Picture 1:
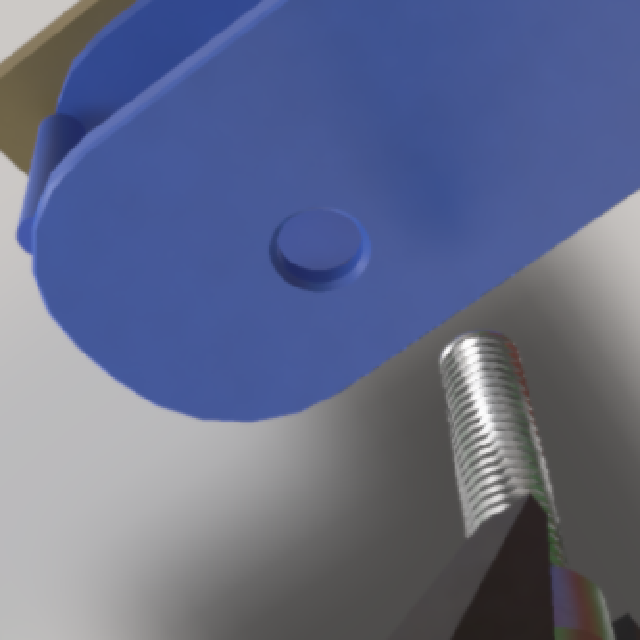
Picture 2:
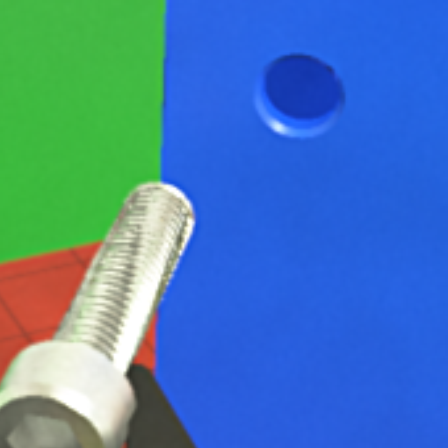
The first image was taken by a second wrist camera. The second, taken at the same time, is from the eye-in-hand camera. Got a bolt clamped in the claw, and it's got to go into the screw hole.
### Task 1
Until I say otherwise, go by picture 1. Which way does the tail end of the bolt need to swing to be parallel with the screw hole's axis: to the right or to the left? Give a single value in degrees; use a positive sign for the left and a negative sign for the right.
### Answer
1

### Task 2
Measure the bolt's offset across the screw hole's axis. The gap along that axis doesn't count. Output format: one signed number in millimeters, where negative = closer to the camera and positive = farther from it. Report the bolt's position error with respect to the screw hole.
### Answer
5.7

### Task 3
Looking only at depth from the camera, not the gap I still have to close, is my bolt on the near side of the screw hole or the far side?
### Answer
It's on the far side.

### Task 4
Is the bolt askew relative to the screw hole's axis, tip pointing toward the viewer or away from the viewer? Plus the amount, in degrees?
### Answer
1 degree toward

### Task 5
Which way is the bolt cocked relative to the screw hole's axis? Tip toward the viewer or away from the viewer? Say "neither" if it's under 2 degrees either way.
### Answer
neither

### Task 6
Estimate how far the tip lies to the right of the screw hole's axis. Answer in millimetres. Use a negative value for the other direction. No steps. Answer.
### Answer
14.2
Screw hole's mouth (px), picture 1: (320, 250)
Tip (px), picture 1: (479, 361)
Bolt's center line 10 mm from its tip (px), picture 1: (492, 426)
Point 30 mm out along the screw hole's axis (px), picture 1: (330, 435)
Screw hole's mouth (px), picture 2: (299, 96)
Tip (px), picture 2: (159, 213)
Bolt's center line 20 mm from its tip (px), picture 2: (111, 311)
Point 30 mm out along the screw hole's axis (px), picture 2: (254, 230)
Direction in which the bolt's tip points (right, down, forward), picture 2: [0.27, -0.53, 0.81]
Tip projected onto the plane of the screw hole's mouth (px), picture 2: (185, 154)
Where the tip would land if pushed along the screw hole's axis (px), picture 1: (465, 281)

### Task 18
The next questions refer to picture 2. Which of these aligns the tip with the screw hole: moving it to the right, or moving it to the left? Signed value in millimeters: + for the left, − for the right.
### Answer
-9.6

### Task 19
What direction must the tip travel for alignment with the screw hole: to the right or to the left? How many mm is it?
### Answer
9.6 mm right
